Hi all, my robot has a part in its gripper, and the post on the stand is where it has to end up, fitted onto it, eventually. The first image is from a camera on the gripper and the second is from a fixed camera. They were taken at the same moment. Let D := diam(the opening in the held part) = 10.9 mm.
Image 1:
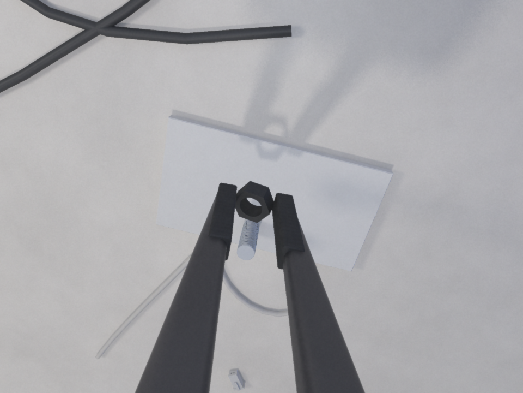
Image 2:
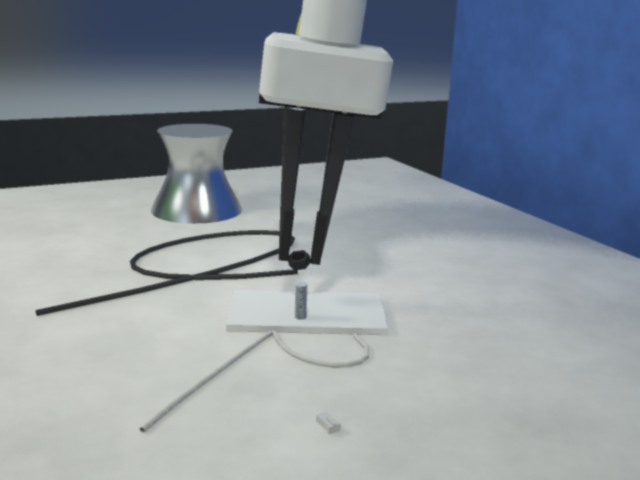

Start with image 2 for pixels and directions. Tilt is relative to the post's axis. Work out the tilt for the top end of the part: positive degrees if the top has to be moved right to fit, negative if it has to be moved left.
+10.0°
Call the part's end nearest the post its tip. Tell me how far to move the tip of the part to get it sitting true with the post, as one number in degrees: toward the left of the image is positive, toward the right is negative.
10.0°
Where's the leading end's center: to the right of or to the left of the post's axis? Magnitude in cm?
0.17 cm left
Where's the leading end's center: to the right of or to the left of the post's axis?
left
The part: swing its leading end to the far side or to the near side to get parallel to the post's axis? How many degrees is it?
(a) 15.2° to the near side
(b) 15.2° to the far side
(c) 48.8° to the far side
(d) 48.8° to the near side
a
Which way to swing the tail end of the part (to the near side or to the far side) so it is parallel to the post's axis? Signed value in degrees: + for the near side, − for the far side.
-15.2
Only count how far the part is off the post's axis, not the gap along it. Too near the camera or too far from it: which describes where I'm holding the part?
Too far from it.
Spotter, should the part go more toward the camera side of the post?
Yes
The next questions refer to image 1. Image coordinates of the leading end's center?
[256, 196]
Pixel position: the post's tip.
[245, 252]
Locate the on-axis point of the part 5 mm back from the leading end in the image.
[253, 202]
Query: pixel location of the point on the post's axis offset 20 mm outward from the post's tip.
[240, 276]
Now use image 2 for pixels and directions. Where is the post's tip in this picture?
[301, 283]
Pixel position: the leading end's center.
[299, 264]
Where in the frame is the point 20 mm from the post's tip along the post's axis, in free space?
[302, 259]
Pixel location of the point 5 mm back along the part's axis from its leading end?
[298, 259]
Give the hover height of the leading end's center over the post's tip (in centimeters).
0.29
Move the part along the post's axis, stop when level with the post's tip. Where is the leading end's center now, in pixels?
[299, 267]
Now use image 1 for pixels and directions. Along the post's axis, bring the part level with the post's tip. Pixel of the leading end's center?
[257, 194]
